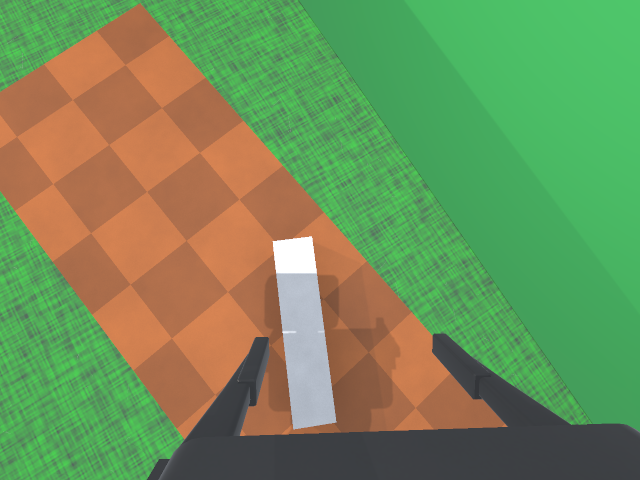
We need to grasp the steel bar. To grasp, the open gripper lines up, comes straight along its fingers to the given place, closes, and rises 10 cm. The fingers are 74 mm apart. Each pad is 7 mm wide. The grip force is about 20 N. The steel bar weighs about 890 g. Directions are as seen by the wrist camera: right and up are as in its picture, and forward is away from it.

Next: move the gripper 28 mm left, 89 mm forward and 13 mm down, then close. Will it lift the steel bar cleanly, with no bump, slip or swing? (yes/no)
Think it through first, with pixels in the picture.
Open fingertips: [253, 320] and [351, 319]
Their height above the table: 35 mm
Way in: clear.
Between the pads: nothing. They close 10 mm short of it.
Answer: no

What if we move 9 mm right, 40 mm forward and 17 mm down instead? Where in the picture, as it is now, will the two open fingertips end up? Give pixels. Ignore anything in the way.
[296, 352] and [422, 349]

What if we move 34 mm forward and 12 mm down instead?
[278, 346] and [408, 343]
